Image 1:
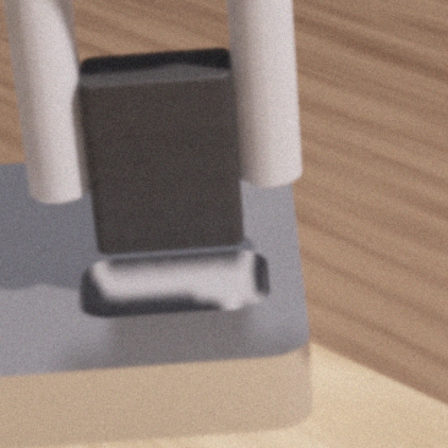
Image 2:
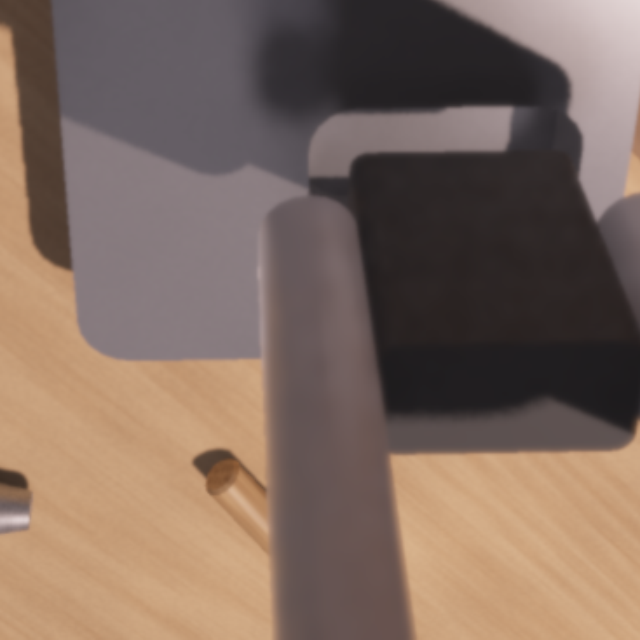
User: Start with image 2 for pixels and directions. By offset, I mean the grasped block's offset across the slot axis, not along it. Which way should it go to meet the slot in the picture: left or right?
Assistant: Left
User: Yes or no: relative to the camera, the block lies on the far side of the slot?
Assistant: No
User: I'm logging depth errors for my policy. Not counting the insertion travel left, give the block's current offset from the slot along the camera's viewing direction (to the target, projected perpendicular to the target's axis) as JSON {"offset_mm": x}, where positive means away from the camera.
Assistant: {"offset_mm": -3.1}
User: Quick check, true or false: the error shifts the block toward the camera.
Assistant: True
